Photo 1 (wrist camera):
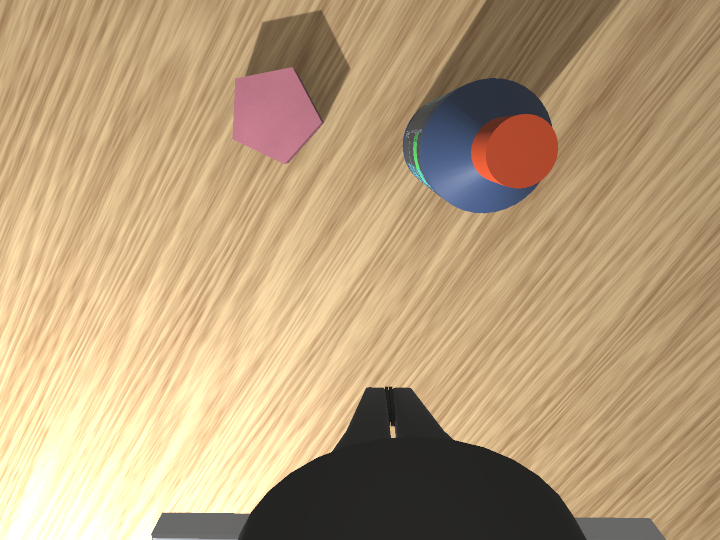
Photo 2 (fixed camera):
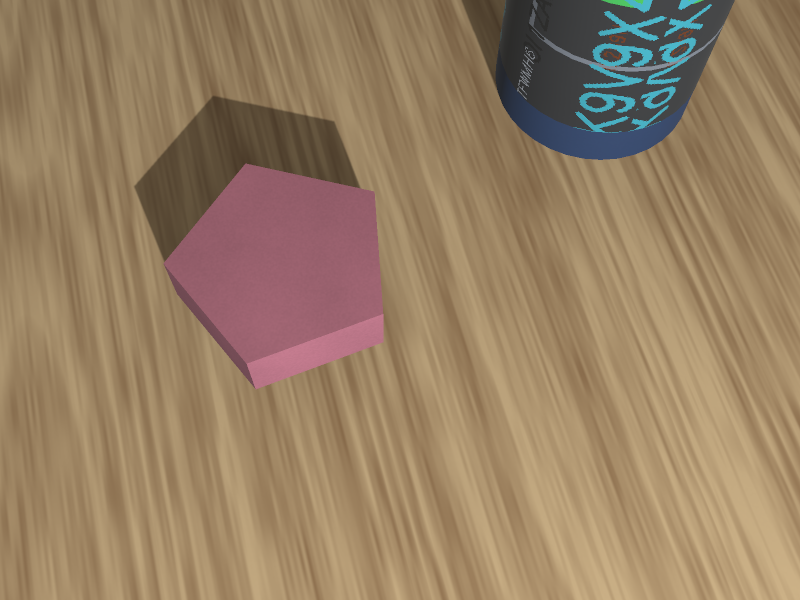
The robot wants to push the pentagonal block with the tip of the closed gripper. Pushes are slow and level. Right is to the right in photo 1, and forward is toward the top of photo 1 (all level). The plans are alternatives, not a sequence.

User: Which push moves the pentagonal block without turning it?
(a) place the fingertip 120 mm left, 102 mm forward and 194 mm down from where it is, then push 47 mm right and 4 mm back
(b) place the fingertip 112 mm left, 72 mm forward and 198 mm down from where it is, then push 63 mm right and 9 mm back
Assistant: (a)

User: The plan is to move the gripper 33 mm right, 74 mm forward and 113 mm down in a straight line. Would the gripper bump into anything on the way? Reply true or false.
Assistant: true

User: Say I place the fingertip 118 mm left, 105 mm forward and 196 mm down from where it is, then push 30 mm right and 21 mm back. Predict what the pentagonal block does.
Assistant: It slides, and turns counterclockwise by about 25° (seen from above).

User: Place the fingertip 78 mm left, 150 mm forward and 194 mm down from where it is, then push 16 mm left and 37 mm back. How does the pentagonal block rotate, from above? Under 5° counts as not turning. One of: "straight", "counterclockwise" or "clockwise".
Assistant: counterclockwise

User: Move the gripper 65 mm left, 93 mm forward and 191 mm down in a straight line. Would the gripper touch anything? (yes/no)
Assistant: yes

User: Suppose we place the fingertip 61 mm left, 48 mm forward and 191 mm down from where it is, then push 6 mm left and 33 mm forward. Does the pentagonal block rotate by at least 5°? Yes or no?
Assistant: No
